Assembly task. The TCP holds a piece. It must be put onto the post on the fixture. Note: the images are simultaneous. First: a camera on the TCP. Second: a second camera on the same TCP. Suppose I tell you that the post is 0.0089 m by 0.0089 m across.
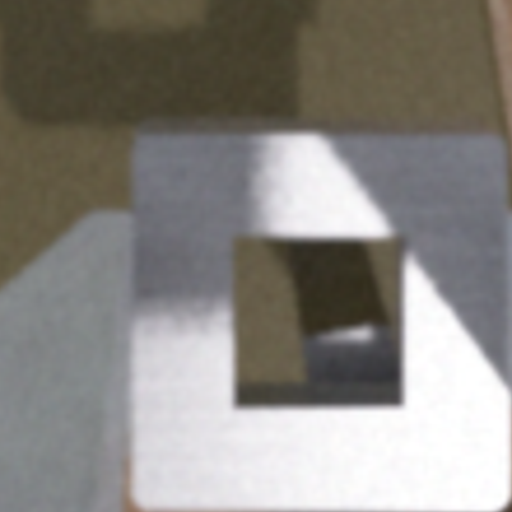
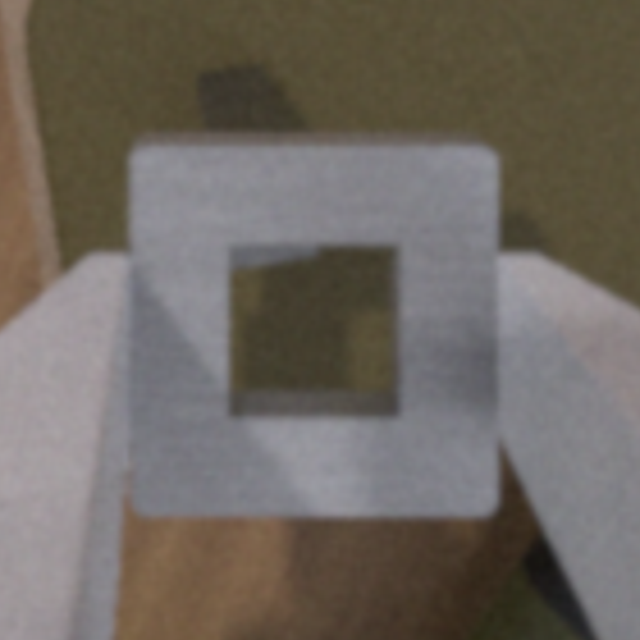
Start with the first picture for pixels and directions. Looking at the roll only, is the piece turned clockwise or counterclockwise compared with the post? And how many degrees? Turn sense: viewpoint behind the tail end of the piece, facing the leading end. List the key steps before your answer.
Across its leading end, its midline runs from (134, 297) to (493, 297)
Matched to the post, that would run from (136, 326) to (491, 269)
So it's rolled about 9° clockwise
So: clockwise, 9 deg
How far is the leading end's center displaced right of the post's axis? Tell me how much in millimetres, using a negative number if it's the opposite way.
-2.2
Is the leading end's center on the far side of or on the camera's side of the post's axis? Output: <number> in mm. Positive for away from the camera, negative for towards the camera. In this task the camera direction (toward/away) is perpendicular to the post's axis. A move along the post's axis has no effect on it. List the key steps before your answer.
The first picture: leading end at (314, 297), post at (353, 378)
The second picture: leading end at (308, 309), post at (266, 218)
Let g be the gap along the axis, d the offset away from the first picture's camera, and s the offset to the right in the first picture
s ≈ -2.2 mm
In the first picture it looks -7.8 mm out along the axis: 0.3 g + 0.95 d + 0.02 s = -7.8
In the second picture it looks 9.3 mm out along the axis: 0.28 g - 0.96 d - 0.07 s = 9.3
Solving: g = 2.2 mm, d = -8.9 mm
So: -8.9
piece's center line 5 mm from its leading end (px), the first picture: (318, 314)
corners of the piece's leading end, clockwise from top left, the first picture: (134, 118), (493, 118), (493, 477), (134, 477)
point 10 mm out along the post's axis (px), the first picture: (361, 412)
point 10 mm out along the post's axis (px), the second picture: (275, 248)
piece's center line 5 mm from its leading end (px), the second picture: (312, 324)
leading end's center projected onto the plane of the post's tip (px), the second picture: (306, 301)
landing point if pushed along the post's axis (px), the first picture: (313, 291)
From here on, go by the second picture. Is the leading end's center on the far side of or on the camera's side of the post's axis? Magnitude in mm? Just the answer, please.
far side, 9.0 mm
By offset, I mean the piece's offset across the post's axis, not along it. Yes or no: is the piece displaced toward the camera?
No
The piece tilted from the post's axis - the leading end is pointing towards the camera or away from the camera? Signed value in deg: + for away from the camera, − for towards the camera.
3
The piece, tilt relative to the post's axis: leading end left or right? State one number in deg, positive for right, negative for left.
1
